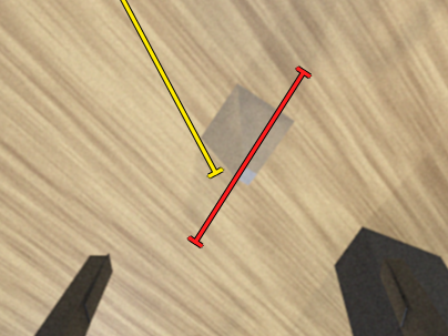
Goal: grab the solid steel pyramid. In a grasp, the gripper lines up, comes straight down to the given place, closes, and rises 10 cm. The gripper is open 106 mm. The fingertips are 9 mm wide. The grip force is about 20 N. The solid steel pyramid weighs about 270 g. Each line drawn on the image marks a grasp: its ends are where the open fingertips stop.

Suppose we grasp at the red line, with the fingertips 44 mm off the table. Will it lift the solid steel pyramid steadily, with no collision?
Yes.
